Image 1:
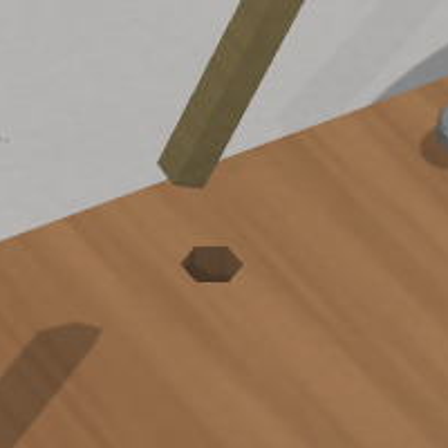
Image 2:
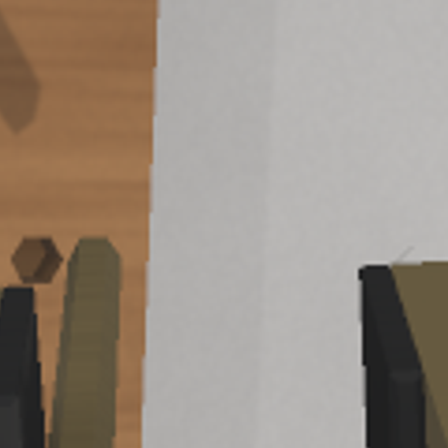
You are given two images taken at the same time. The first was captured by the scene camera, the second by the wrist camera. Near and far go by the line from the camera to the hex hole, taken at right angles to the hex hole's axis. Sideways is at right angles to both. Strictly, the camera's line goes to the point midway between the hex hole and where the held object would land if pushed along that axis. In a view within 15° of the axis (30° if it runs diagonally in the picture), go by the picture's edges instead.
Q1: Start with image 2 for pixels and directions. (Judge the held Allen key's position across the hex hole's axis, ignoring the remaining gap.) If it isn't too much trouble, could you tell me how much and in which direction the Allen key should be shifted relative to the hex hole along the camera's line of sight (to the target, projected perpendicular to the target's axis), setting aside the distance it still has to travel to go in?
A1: 2 mm toward the camera

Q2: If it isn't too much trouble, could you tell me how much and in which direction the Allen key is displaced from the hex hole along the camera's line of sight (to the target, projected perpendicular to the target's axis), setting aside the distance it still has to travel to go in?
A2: 2 mm away from the camera

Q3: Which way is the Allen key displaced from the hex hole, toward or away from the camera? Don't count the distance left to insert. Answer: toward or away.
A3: away

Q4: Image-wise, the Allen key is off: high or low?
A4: High

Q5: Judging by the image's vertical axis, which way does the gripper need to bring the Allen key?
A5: Down

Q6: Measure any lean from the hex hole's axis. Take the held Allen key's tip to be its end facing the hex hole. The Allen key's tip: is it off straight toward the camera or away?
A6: Away, by 14°.

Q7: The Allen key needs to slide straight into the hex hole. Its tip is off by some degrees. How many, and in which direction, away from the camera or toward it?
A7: 14 degrees, away from the camera.

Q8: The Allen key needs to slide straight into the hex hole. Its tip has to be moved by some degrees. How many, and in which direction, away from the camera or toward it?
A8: 14 degrees, toward the camera.

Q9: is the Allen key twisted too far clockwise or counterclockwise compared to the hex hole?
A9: counterclockwise

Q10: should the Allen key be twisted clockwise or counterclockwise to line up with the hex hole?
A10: clockwise

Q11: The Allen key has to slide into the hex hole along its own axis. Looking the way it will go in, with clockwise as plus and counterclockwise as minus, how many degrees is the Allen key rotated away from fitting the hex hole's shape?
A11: -7°

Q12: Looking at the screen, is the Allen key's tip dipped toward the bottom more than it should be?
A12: No

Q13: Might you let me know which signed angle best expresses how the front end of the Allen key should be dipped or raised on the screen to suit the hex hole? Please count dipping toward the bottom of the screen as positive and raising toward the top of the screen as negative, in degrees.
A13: +14°
